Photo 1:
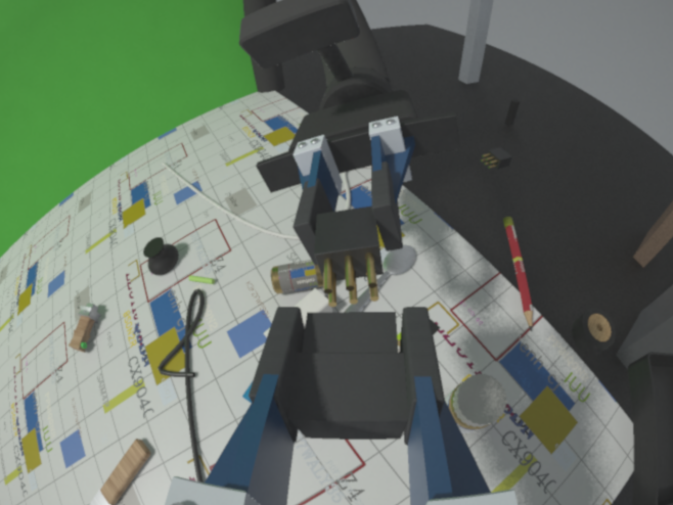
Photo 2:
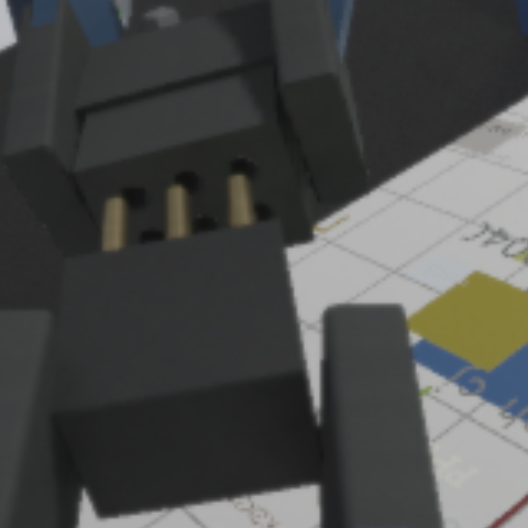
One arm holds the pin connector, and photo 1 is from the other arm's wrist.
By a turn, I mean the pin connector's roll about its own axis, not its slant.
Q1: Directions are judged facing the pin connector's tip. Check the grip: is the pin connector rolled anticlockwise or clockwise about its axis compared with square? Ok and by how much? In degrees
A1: clockwise, 8 degrees
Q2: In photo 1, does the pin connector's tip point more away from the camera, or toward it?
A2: toward
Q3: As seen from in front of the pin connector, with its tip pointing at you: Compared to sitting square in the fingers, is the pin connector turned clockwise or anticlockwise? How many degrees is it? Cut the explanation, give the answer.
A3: clockwise, 8 degrees
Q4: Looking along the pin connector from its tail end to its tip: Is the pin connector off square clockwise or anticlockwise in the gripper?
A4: anticlockwise
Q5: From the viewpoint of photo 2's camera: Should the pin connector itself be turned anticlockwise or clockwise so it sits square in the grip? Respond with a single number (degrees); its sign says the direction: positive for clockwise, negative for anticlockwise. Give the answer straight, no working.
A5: 8
